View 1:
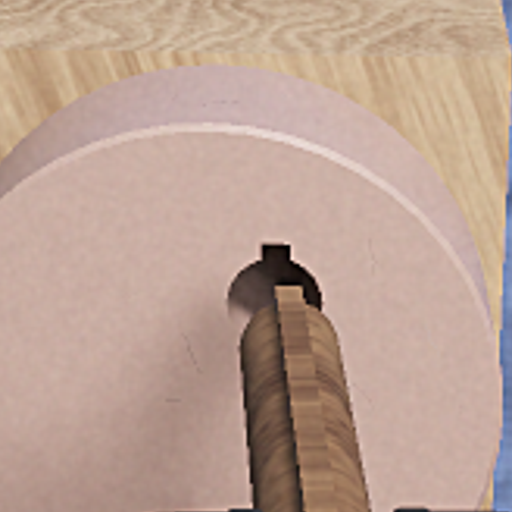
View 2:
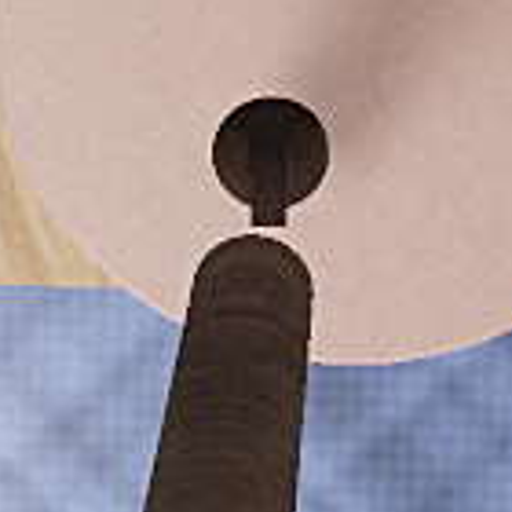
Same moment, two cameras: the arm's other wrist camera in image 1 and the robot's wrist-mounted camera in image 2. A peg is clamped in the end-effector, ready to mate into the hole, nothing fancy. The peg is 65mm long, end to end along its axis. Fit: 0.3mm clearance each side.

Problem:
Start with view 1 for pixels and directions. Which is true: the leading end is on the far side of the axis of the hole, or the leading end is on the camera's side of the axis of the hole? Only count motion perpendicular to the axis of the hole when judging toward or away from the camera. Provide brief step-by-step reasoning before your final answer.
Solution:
View 1: leading end at (289, 347), hole at (274, 303)
View 2: leading end at (253, 291), hole at (270, 153)
Let g be the gap along the axis, d the offset away from view 1's camera, and s the offset to the right in view 1
s ≈ 1.5 mm
In view 1 it looks 3.6 mm out along the axis: 0.34 g + 0.94 d - 0.01 s = 3.6
In view 2 it looks 9.3 mm out along the axis: 0.27 g - 0.95 d - 0.14 s = 9.3
Solving: g = 21.5 mm, d = -3.9 mm
=> camera's side
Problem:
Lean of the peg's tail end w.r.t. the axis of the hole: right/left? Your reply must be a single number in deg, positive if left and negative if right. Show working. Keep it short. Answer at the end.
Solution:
Leading end at (289, 347)
30 mm back along its center line: (309, 497)
If it were straight, that would be at (283, 497)
The difference has a component of 26.3 px right
At about 13.76 px/mm, that's 26.3 / 13.76 = 1.9 mm
Its tail end leans asin(1.9 / 30) = 4° that way, so its leading end points left
=> -4
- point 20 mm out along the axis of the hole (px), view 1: (270, 384)
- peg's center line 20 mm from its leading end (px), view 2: (237, 392)
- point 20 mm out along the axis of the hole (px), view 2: (277, 232)
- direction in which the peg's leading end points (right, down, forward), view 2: [0.06, -0.34, 0.94]
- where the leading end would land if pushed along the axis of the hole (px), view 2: (248, 202)
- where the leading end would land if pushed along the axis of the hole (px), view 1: (292, 264)
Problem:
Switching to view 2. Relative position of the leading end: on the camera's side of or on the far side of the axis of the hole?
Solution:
far side
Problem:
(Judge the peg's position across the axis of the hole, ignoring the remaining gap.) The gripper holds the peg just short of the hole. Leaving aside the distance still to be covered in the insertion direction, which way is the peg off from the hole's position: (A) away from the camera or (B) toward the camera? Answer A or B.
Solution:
A
